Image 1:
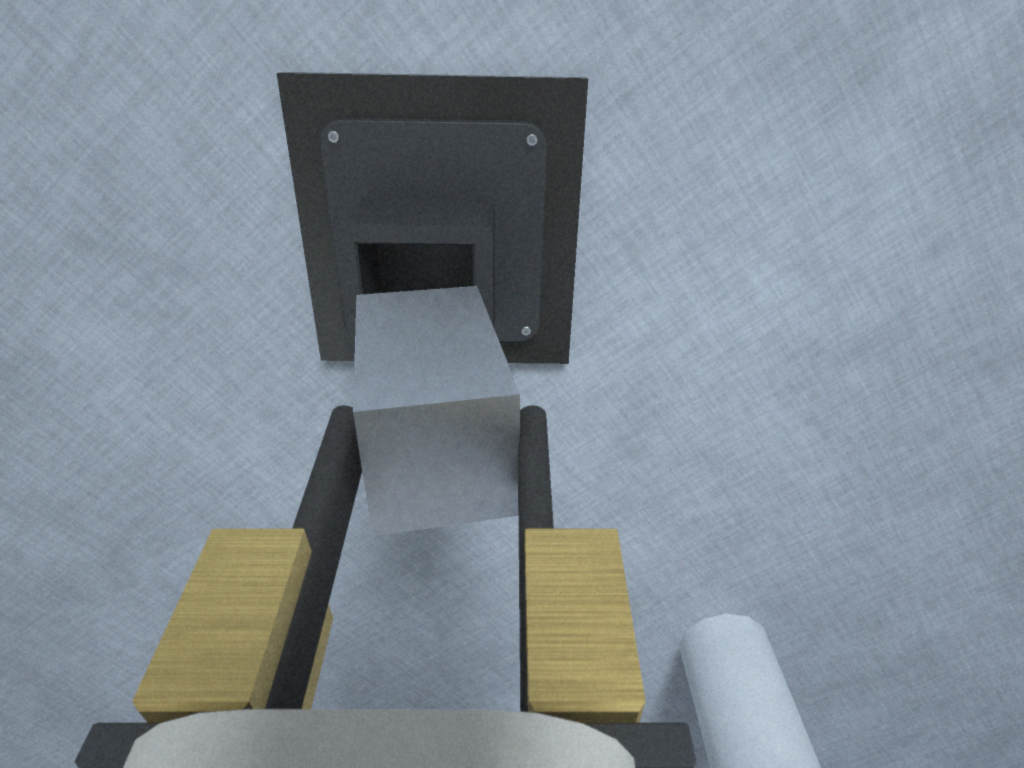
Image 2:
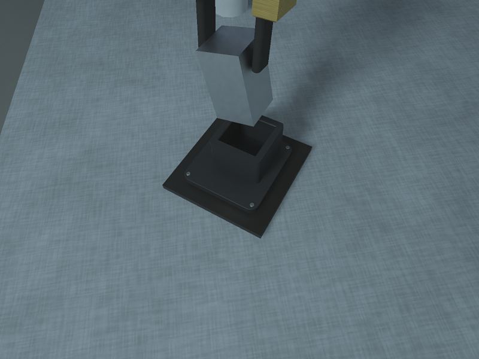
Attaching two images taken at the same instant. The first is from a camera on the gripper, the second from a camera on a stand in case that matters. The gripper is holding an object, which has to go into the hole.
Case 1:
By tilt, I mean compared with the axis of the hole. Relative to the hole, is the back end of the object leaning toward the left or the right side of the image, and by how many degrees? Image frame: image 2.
Toward the left side, 9 degrees
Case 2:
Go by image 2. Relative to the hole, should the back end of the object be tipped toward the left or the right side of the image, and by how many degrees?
Toward the right side, 9 degrees
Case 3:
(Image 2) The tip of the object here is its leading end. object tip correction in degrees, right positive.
-9
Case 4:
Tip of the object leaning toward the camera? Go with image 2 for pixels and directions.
Yes
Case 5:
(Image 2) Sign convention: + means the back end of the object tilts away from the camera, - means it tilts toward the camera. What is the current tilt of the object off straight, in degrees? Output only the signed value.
+7
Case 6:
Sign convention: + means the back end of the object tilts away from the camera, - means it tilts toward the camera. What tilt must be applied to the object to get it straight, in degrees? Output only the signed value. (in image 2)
-7
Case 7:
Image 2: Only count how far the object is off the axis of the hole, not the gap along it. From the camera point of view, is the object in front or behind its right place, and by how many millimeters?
Behind, 6.3 mm
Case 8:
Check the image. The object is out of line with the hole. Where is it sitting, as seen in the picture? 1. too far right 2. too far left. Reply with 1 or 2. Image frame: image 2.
2
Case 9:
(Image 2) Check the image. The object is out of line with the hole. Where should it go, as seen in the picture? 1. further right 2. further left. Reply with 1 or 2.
1
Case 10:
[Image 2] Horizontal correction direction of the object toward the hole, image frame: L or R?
R
